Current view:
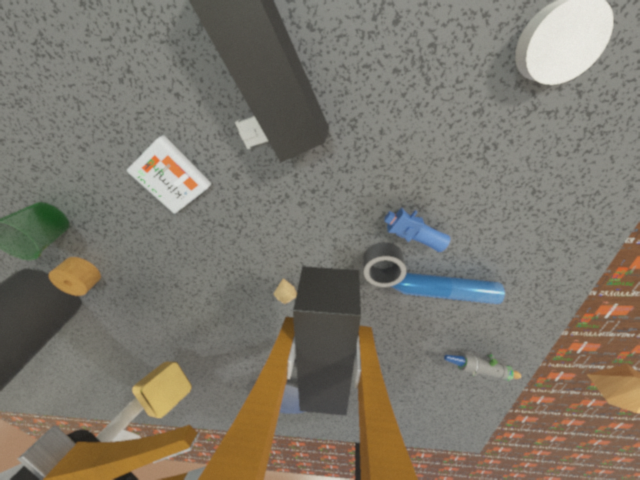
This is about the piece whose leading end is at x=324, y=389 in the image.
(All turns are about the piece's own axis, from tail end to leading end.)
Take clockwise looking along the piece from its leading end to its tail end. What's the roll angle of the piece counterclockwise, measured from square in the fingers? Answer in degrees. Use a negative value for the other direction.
-1
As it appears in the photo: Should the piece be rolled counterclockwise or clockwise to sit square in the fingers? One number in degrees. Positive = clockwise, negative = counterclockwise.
+1
